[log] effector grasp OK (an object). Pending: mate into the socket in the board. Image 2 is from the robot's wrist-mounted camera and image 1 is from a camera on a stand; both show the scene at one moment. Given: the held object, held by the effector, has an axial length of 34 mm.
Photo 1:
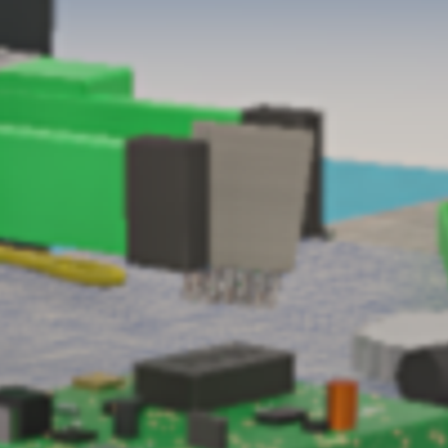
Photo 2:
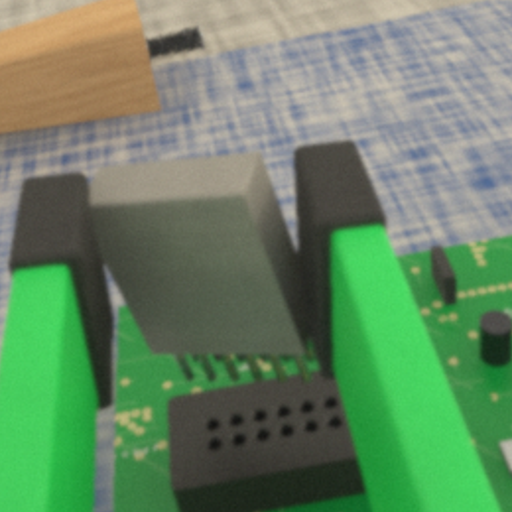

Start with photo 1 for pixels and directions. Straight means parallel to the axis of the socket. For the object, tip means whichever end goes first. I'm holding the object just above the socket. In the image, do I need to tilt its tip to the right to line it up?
Yes
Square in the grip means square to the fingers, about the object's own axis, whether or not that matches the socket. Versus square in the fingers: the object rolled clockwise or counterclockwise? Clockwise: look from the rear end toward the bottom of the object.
Clockwise
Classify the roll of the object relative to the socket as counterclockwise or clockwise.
Clockwise
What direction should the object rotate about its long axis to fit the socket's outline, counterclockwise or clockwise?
Counterclockwise
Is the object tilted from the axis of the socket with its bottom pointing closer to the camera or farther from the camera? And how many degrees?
7 degrees closer
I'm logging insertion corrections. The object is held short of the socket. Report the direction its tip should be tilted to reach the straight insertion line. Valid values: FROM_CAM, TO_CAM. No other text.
FROM_CAM
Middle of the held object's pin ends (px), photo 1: [228, 304]
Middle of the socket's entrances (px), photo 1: [215, 357]
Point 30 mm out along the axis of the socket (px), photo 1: [221, 203]
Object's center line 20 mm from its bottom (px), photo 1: [243, 201]
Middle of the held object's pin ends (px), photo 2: [250, 368]
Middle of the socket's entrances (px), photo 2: [272, 422]
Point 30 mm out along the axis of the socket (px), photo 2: [242, 265]
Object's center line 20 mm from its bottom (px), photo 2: [204, 265]
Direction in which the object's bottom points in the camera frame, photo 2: [0.29, 0.80, 0.53]
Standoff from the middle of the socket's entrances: 10 mm
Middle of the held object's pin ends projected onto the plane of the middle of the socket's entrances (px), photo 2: [260, 417]
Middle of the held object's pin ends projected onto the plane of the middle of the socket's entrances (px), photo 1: [226, 357]
